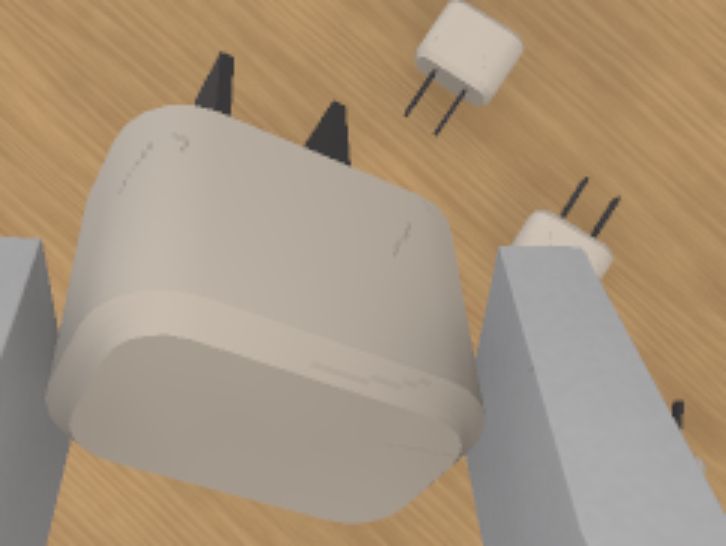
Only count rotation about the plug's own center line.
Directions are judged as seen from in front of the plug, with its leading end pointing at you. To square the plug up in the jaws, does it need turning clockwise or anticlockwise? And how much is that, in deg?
clockwise, 26°
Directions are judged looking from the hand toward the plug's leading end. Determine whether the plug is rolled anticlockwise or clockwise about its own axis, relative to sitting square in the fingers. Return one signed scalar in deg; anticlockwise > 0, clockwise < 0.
-26
